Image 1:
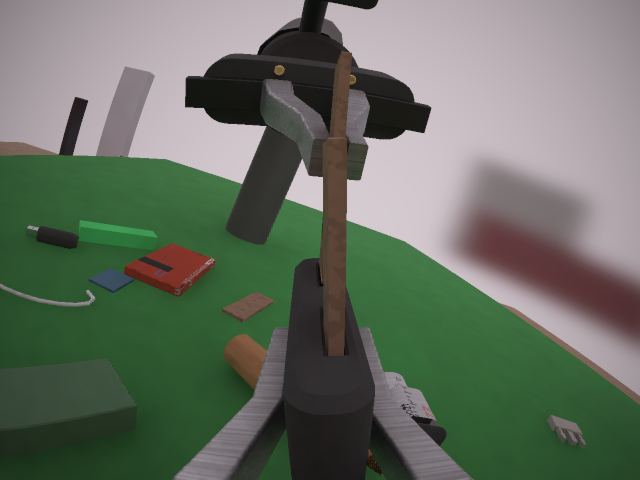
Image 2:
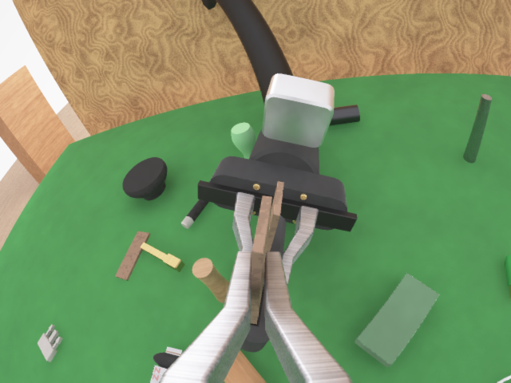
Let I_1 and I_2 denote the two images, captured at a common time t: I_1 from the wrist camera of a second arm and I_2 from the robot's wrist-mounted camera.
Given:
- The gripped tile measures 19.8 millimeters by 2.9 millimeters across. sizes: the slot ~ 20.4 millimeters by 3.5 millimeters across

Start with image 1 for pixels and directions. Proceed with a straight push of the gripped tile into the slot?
Not yet. Swing the gripped tile's rear end 5° to the left, pivoting on its tip. Then slide it straight in.
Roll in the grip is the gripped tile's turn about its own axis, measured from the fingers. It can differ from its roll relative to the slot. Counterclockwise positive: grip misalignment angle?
-8°
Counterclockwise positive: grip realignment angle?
+8°
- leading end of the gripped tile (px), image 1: (324, 272)
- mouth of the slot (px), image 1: (324, 273)
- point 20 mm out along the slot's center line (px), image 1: (324, 207)
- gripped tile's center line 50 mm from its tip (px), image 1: (339, 103)
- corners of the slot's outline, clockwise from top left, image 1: (317, 263), (328, 262), (332, 285), (319, 285)
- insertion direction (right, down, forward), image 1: [0.01, 0.97, 0.26]
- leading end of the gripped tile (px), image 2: (256, 304)
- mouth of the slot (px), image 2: (257, 304)
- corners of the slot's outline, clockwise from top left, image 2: (256, 284), (263, 285), (257, 325), (249, 324)
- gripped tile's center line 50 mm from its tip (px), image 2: (261, 247)
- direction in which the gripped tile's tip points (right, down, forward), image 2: [-0.03, 0.69, 0.73]
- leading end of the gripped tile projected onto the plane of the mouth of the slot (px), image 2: (256, 304)
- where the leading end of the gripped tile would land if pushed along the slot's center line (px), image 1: (324, 273)
